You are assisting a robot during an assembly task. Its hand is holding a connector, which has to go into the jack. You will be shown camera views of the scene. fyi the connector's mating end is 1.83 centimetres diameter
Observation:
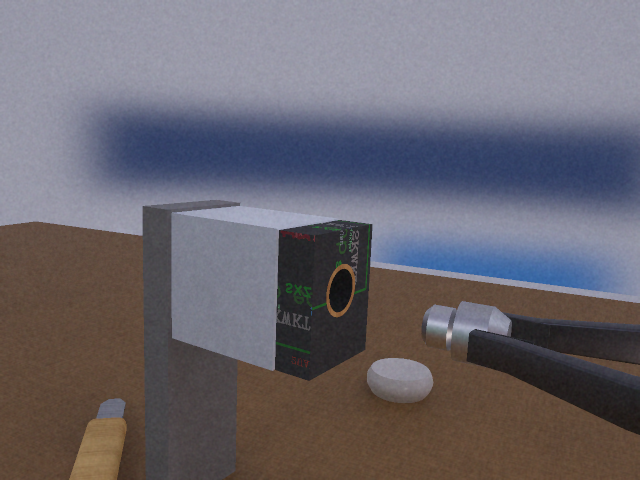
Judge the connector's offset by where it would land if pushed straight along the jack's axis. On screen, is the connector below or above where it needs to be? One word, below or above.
below
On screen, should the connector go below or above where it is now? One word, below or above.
above
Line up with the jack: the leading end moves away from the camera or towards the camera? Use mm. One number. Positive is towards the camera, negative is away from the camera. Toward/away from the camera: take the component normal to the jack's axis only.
26
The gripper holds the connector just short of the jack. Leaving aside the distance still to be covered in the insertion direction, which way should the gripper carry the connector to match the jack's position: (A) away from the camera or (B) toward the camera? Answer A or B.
B
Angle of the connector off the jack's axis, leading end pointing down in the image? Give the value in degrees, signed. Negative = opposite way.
2
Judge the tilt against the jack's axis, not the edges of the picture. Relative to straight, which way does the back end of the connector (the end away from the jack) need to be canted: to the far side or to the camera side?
Camera side
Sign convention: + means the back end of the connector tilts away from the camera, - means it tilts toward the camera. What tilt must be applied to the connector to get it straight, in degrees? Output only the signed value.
-8
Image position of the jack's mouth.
(341,290)
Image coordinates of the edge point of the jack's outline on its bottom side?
(336,312)
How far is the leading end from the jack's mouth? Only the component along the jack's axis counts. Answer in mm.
30 mm
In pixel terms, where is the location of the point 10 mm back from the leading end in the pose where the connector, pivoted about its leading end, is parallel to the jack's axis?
(447,329)
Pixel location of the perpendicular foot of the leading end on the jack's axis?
(404,303)
